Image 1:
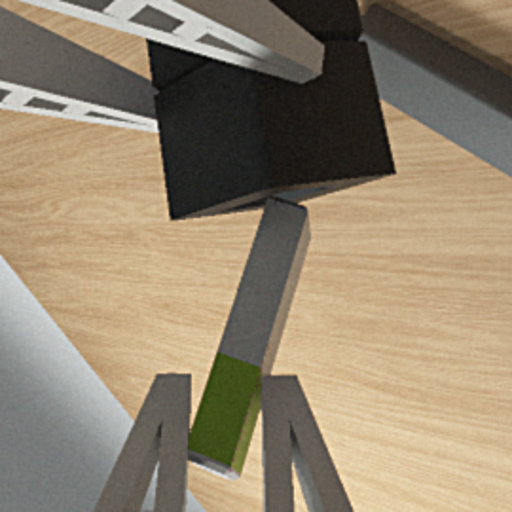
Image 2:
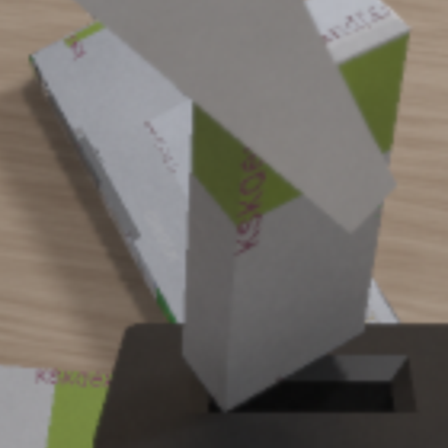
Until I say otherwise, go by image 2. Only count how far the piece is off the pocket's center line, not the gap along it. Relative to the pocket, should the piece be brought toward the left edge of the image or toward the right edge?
It should be brought toward the right edge.
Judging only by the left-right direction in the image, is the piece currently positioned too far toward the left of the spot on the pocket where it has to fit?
Yes
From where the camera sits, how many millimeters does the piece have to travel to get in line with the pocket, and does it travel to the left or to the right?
2.3 mm, to the right
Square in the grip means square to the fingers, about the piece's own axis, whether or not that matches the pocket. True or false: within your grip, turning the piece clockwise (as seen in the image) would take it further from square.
False
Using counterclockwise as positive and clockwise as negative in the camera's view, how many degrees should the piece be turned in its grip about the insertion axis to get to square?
-6.7°
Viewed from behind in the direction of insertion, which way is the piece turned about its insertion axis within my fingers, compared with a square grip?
Anticlockwise
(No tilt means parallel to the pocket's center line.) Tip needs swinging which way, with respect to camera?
Toward the camera.
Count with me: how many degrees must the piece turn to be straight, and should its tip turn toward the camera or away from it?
30.7 degrees, toward the camera.
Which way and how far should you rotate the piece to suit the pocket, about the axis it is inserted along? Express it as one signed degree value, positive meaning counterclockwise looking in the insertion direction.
-36.9°
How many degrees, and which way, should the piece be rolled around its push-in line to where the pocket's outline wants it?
36.9° clockwise.
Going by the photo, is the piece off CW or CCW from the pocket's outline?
It's off 36.9° CCW.
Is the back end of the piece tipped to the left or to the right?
right
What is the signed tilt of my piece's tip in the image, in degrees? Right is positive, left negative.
-3.9°
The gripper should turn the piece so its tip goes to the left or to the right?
So the tip goes to the right.
